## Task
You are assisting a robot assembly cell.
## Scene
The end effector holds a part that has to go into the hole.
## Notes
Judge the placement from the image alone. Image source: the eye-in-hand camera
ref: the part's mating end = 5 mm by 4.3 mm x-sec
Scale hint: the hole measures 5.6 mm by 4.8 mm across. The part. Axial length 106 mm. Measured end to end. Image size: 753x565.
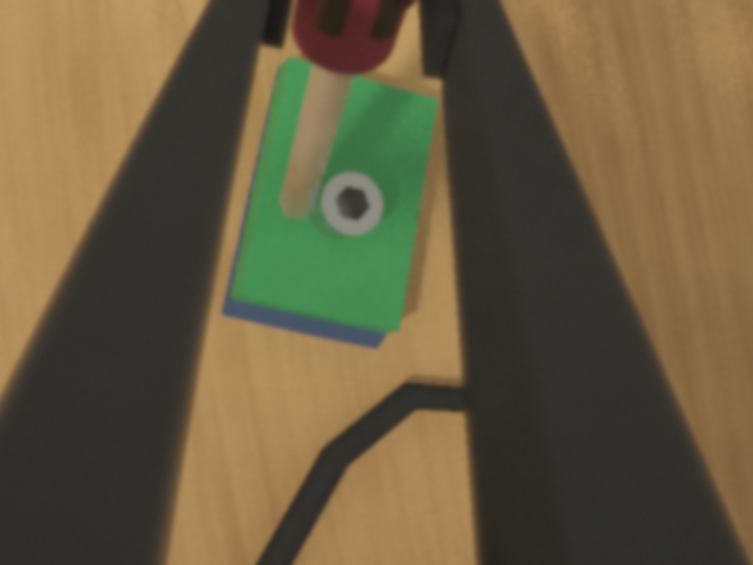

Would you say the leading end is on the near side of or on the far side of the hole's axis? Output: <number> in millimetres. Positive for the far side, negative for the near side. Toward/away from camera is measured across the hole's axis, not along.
-8.9
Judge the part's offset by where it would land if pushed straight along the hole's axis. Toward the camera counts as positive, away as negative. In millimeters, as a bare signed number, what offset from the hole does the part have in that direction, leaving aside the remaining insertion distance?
8.9
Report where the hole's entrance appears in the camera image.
(352, 203)
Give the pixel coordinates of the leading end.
(296, 205)
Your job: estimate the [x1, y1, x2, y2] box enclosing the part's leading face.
[279, 191, 312, 220]
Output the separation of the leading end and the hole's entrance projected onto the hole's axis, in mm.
2.5
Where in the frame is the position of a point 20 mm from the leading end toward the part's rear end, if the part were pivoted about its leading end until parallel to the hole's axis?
(338, 184)
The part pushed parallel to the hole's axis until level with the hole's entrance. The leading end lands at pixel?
(291, 208)
